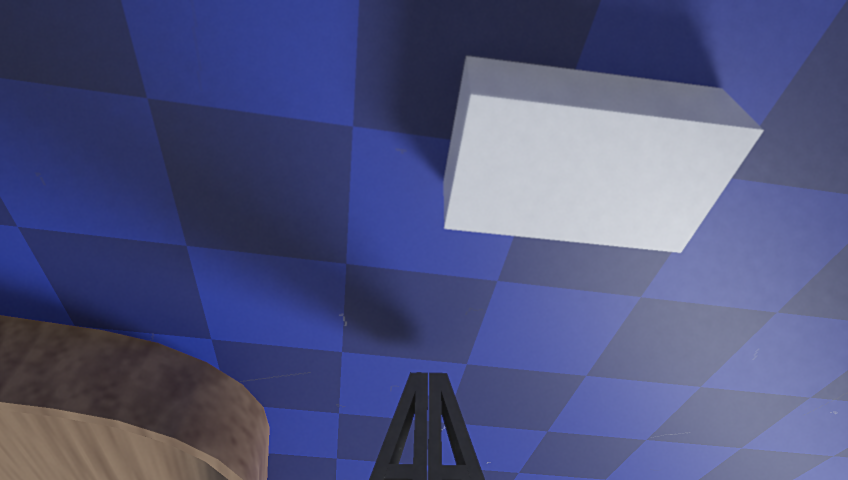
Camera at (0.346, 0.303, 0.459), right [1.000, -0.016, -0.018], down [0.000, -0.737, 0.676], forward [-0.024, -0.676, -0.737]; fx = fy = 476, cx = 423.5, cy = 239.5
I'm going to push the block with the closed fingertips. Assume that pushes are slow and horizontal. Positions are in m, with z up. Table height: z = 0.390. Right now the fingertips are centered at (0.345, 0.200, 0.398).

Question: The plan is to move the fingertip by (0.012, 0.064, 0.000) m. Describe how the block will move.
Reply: It slides, and turns clockwise by about 30° (seen from above).

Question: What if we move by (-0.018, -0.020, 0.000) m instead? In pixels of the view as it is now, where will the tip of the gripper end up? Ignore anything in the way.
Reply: (362, 420)

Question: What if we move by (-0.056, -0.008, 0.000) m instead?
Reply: (209, 397)

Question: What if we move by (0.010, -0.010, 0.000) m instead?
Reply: (468, 403)

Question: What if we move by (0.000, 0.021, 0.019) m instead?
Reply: (426, 414)
